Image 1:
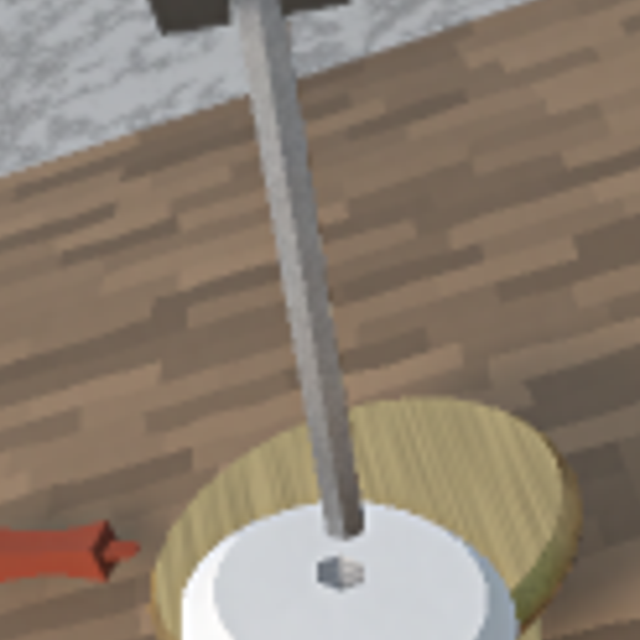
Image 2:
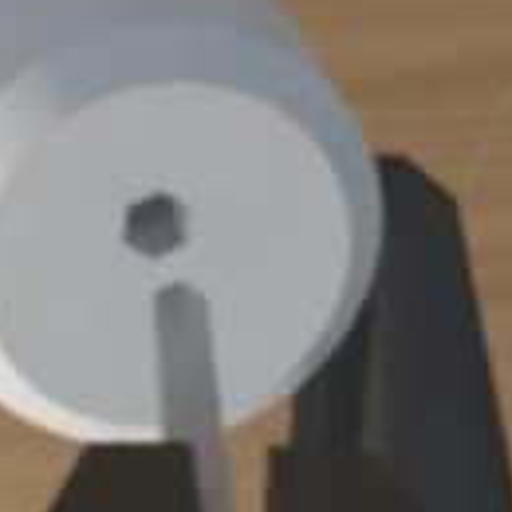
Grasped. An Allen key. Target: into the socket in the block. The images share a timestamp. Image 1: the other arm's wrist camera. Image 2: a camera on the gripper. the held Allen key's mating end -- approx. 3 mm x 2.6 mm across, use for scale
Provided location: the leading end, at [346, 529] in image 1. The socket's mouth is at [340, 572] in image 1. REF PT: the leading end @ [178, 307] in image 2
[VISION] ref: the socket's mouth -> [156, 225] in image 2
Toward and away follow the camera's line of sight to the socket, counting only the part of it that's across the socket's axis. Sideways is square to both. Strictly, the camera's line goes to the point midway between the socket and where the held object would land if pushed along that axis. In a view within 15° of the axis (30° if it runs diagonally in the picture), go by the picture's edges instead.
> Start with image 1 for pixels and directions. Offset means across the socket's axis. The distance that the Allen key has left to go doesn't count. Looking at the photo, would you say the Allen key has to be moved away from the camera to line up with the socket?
Yes

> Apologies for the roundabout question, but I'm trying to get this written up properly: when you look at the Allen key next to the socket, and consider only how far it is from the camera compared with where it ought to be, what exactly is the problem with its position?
It's too close to the camera

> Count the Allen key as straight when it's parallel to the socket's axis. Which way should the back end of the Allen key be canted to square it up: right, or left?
It should be canted right.

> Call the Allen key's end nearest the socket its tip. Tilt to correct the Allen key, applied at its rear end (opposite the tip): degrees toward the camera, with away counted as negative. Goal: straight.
5°
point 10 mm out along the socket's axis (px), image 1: [346, 464]
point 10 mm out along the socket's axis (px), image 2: [196, 313]
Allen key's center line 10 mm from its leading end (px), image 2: [186, 386]
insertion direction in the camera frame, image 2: [-0.17, -0.32, 0.93]
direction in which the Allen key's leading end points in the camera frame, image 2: [0.00, -0.23, 0.97]
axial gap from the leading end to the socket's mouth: 5.7 mm
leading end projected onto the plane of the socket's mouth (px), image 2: [156, 257]
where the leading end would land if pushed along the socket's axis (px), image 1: [343, 589]

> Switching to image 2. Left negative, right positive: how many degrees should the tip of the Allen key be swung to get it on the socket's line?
-7°

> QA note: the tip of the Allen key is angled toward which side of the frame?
Right
